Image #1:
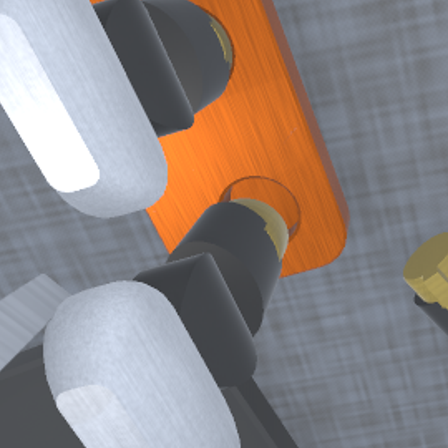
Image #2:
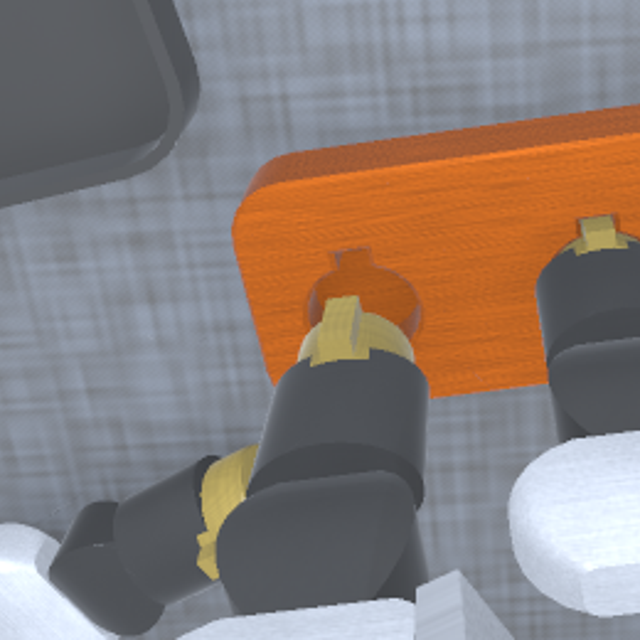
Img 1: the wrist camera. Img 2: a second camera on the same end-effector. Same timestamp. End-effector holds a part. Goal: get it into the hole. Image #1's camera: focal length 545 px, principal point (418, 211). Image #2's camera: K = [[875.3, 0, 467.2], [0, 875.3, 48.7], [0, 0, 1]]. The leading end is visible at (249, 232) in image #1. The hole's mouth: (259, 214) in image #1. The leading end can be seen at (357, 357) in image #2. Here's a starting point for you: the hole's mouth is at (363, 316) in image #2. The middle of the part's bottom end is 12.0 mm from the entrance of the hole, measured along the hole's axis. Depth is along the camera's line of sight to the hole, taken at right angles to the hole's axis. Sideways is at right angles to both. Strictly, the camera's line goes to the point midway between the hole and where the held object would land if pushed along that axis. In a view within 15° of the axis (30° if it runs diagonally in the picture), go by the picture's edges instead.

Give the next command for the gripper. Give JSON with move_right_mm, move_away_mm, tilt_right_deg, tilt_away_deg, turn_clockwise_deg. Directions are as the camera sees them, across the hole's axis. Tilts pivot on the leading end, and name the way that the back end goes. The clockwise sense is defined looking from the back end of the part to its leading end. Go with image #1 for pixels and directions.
{"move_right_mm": -0.1, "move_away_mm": 0.1, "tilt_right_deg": 0, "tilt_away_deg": 0, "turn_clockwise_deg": 0}
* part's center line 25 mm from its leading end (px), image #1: (222, 281)
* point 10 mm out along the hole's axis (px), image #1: (251, 229)
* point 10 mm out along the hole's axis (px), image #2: (358, 349)
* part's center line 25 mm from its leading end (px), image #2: (340, 464)
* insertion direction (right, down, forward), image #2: [-0.01, -0.32, 0.95]
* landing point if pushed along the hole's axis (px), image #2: (363, 317)
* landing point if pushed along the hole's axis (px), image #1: (259, 214)
